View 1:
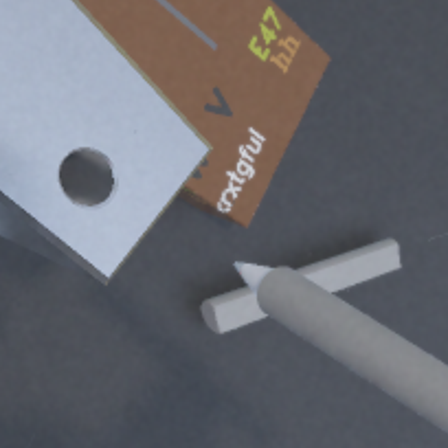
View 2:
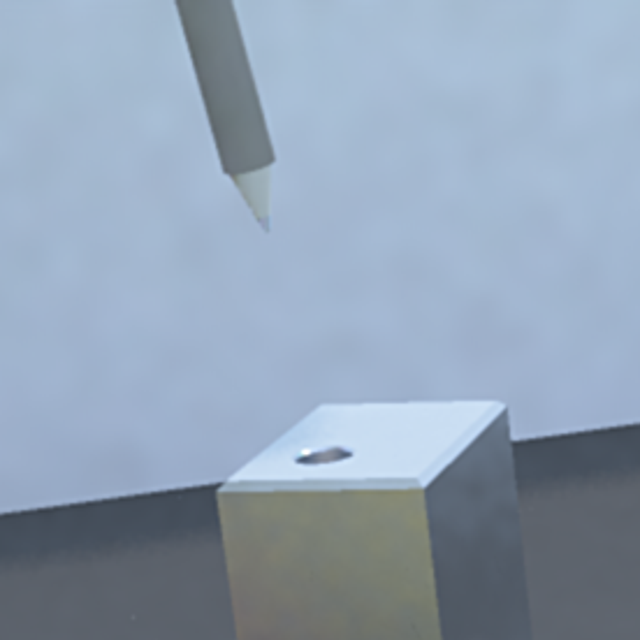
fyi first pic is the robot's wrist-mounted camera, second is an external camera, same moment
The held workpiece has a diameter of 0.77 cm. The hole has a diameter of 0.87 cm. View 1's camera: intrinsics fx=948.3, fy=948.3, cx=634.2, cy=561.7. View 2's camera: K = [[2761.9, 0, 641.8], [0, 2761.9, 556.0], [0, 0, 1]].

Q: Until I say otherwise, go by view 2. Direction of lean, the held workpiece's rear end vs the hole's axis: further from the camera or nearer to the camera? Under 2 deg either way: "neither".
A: nearer
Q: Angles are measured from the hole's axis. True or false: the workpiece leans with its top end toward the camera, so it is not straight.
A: True
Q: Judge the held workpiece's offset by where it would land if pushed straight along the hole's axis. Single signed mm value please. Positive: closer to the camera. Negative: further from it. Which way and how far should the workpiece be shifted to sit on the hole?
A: -4.4
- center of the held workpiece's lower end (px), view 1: [236, 264]
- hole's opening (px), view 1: [88, 178]
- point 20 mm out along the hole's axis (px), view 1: [159, 206]
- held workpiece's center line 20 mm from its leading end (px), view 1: [325, 320]
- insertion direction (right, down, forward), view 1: [-0.80, -0.40, 0.45]
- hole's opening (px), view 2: [323, 455]
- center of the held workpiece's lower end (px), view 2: [267, 231]
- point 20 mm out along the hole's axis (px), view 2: [306, 323]
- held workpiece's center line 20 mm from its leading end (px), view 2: [230, 97]
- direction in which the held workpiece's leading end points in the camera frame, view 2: [0.21, 0.89, 0.40]
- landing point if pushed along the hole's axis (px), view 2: [299, 466]
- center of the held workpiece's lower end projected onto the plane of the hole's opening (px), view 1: [108, 211]
